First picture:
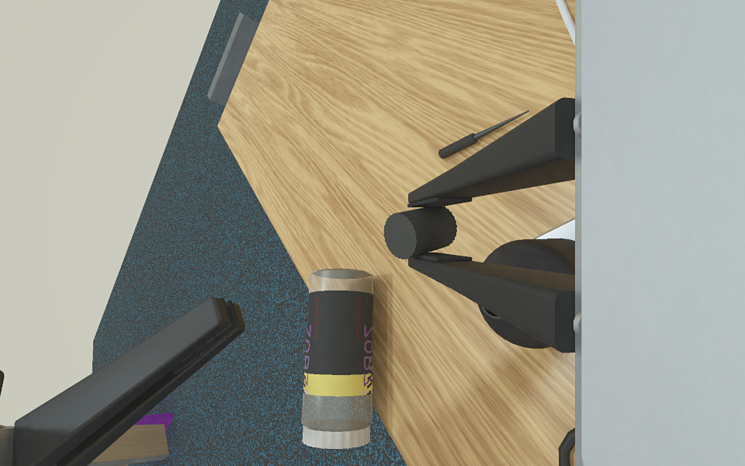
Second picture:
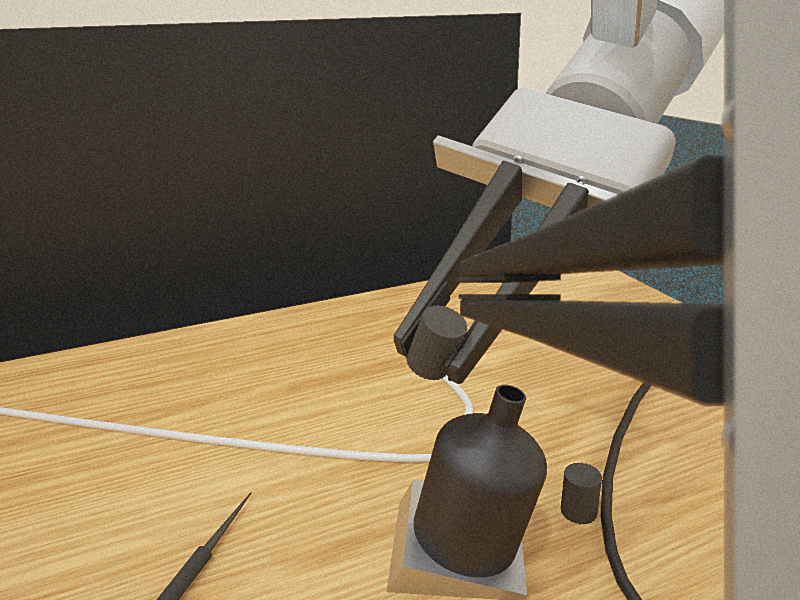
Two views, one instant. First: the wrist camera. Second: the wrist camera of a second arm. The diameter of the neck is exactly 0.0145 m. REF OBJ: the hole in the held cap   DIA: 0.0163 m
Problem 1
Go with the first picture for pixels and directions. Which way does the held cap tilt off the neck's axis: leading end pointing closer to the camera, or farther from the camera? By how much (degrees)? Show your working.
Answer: If it were straight, the held cap would be seen about 32° from end-on
It's seen about 42° from end-on
Its back end leans 42 - 32 = 10° farther from the camera, so its leading end points closer to the camera
Answer: 10° closer

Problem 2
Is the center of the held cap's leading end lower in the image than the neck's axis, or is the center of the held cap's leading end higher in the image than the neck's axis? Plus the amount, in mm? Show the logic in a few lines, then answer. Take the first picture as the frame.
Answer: Leading end at (439, 226), neck at (495, 302)
Gap along the axis ≈ 8.6 mm
Pushed straight on, it lands at (449, 226)
Its miss has a component of 81.2 px up in the image
Scale that way ≈ 2.19 px/mm
Offset = 81.2 / 2.19 = 37.1 mm
Answer: 37.1 mm higher

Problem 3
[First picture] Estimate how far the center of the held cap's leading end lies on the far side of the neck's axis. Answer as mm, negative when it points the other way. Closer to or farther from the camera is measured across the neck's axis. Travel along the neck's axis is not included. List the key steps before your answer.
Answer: The first picture: leading end at (439, 226), neck at (495, 302)
The second picture: leading end at (427, 363), neck at (511, 393)
Let g be the gap along the axis, d the offset away from the first picture's camera, and s the offset downward in the first picture
s ≈ -37.0 mm
In the first picture it looks 11.4 mm out along the axis: 0.45 g + 0.87 d + 0.2 s = 11.4
In the second picture it looks 0.2 mm out along the axis: 0.85 g - 0.52 d - 0.05 s = 0.2
Solving: g = 8.6 mm, d = 17.2 mm
Answer: 17.2

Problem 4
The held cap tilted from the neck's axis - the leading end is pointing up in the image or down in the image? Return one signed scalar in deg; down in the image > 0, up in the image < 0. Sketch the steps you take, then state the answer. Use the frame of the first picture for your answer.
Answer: Leading end at (439, 226)
20 mm back along its center line: (409, 233)
If it were straight, that would be at (414, 225)
The difference has a component of 7.1 px down in the image
At about 2.33 px/mm, that's 7.1 / 2.33 = 3.0 mm
Its back end leans asin(3.0 / 20) = 9° that way, so its leading end points up in the image
Answer: -9

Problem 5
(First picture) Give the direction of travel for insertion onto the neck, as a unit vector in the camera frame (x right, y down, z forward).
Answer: [0.67, 0.00, 0.74]

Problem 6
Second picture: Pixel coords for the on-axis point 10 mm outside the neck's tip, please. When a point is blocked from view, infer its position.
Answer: (517, 375)

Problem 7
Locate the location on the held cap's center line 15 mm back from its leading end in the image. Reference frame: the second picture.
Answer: (437, 339)

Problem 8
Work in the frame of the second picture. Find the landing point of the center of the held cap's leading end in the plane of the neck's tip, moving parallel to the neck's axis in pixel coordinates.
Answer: (423, 379)

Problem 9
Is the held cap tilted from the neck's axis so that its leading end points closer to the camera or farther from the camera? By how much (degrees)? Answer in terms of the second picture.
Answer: 11° farther

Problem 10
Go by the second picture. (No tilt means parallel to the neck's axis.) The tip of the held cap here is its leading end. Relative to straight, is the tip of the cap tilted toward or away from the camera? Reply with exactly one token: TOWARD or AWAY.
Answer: AWAY

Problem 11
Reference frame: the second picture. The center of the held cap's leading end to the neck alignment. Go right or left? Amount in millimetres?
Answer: 39.5 mm right

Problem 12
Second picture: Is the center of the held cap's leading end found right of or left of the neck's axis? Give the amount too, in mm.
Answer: 39.5 mm left
